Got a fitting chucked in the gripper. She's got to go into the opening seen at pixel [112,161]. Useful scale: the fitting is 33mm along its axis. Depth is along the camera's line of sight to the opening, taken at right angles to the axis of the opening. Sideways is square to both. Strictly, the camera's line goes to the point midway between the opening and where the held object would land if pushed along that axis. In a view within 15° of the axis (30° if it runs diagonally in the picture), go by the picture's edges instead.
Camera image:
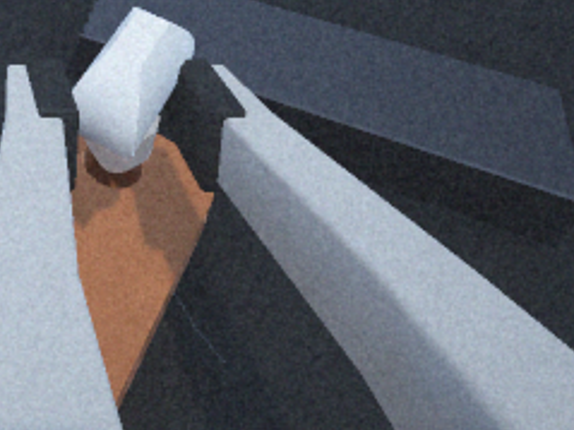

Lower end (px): (113, 158)
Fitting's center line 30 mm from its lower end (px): (137, 50)
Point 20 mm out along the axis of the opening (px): (125, 102)
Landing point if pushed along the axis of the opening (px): (100, 220)
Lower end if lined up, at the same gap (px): (126, 99)

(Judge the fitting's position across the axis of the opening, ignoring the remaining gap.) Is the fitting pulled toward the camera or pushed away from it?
pulled

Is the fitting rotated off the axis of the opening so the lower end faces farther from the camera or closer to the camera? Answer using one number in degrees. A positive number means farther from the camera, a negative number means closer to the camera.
0.0
